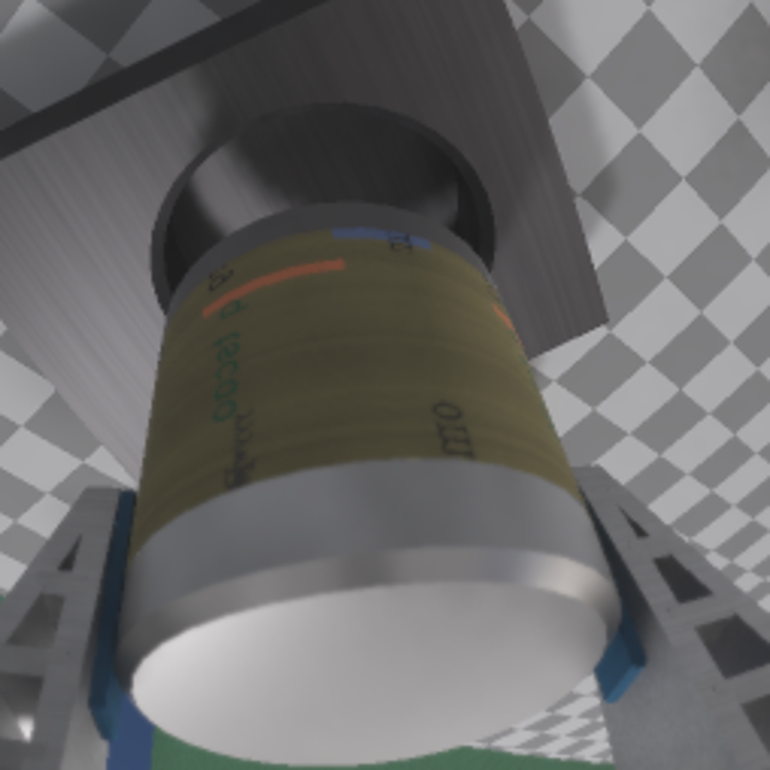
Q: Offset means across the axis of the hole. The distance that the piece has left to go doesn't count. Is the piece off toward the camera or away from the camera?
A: away from the camera
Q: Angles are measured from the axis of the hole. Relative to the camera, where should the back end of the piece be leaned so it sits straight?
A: Toward the camera
